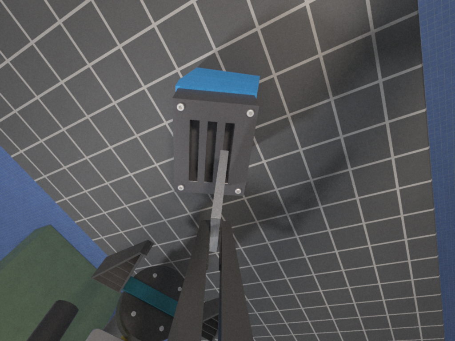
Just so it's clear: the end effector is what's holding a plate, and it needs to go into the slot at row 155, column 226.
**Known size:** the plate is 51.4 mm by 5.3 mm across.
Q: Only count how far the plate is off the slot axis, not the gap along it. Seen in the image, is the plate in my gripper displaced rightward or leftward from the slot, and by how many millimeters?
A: Leftward, 3.9 mm

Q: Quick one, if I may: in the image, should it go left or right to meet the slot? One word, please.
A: right

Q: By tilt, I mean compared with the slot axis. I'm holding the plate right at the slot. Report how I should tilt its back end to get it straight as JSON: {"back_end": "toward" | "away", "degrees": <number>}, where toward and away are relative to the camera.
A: {"back_end": "toward", "degrees": 18}

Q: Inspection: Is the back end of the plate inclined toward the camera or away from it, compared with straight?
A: The back end is inclined 18° away from the camera.

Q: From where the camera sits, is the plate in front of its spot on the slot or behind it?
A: behind

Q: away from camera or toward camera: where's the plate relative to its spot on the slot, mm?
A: away from camera, 7.4 mm

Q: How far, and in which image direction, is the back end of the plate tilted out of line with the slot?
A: 7° to the left

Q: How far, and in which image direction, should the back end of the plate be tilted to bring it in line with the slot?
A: 7° to the right

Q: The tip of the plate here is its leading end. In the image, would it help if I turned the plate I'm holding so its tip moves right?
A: No
